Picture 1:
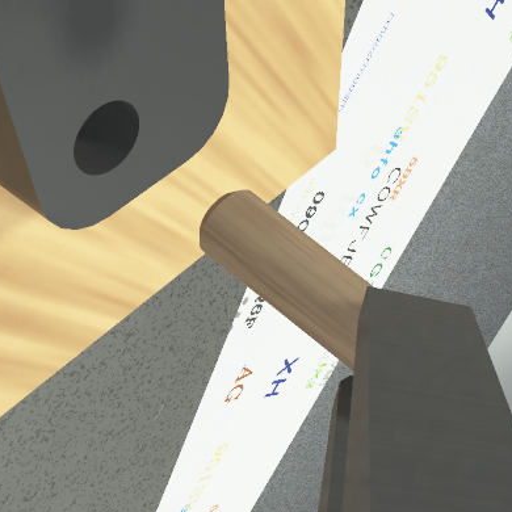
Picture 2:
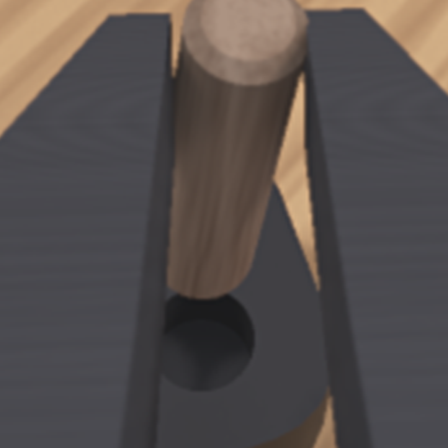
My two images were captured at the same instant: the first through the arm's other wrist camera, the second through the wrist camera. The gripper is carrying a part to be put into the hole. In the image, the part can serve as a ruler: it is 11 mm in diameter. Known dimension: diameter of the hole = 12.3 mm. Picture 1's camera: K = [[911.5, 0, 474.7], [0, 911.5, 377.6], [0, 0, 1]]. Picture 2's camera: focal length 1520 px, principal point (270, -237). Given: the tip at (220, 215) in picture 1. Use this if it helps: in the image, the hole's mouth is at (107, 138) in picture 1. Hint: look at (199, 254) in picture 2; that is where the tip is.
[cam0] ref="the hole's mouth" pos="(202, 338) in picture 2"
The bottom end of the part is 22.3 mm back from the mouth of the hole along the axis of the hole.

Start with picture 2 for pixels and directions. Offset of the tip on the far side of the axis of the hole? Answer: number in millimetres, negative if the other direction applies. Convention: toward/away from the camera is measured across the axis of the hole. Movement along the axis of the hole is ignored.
-0.4

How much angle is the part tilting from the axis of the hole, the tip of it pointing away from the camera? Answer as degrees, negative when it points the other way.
-0.4

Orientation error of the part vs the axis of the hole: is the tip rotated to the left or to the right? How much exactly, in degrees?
4.6 degrees left

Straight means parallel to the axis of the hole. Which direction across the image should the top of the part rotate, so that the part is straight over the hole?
Left

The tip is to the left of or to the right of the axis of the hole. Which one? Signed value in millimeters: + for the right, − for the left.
-0.6

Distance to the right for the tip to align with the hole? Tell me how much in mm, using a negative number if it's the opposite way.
0.6
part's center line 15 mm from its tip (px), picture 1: (299, 278)
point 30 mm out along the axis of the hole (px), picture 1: (262, 246)
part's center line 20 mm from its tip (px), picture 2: (219, 158)
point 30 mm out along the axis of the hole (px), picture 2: (206, 215)
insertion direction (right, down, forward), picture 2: [-0.05, 0.69, 0.72]
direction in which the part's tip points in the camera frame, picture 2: [-0.13, 0.69, 0.71]
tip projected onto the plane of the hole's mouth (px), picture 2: (197, 341)
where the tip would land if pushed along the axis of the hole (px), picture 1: (105, 136)
